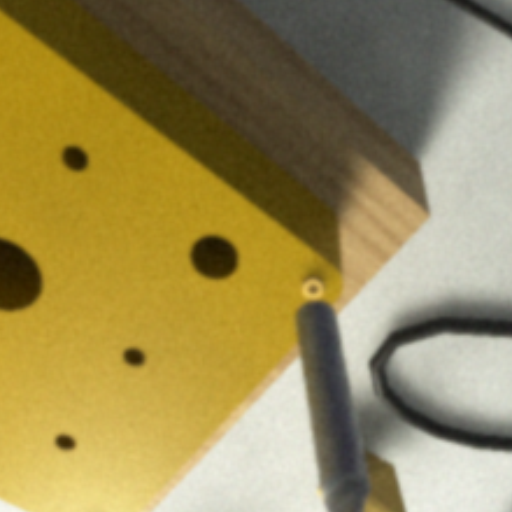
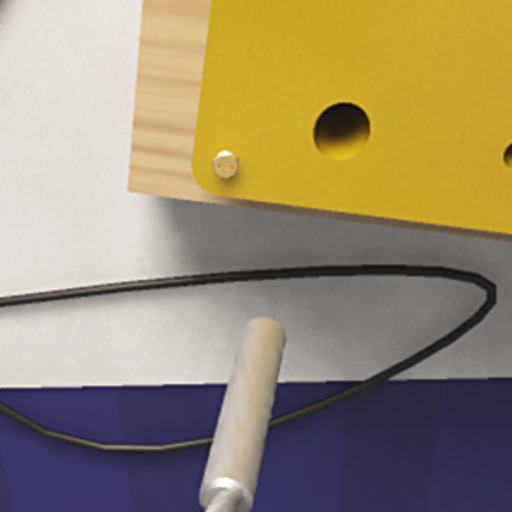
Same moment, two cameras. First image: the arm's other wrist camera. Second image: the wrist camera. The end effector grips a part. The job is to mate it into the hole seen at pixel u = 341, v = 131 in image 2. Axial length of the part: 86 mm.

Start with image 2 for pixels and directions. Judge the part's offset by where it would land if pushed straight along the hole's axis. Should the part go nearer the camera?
Yes

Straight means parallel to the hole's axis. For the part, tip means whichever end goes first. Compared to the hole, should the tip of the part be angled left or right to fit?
Left.

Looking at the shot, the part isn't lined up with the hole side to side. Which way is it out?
Left

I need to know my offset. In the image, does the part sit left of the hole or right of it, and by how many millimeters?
Left of it, 12.3 mm

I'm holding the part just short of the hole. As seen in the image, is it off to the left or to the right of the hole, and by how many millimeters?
To the left, 12.3 mm
